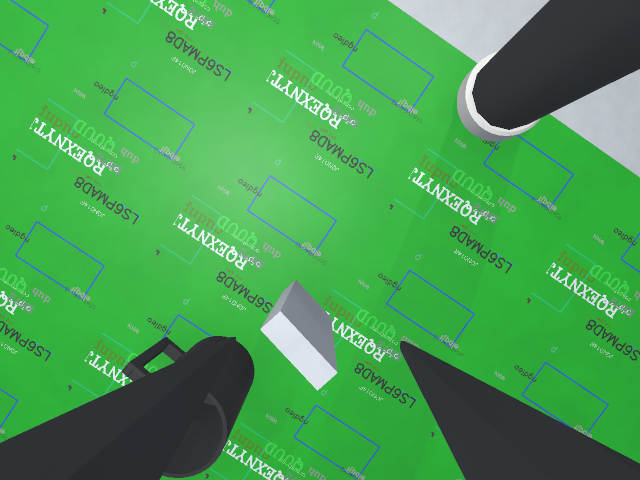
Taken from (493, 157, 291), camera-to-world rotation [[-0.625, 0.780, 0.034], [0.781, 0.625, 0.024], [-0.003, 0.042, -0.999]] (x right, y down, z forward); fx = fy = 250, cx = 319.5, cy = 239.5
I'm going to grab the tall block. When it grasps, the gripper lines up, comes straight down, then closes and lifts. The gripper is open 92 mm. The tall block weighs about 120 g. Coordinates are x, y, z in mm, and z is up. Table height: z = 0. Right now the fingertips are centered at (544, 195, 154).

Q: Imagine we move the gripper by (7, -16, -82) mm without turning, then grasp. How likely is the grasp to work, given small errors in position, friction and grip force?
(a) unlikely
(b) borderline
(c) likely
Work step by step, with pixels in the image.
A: Open fingertips: (247, 295) and (351, 297)
Their height above the table: 72 mm
Way in: clear.
The fingers overlap it by 42 mm from their tips.
They only catch its edge, so the first finger pushes it aside.
Answer: a

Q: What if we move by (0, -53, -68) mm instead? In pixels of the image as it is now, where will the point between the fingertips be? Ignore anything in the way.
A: (268, 266)

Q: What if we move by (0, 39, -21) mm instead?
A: (365, 365)

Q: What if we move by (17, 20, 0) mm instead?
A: (326, 388)

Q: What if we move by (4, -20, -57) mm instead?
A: (295, 298)
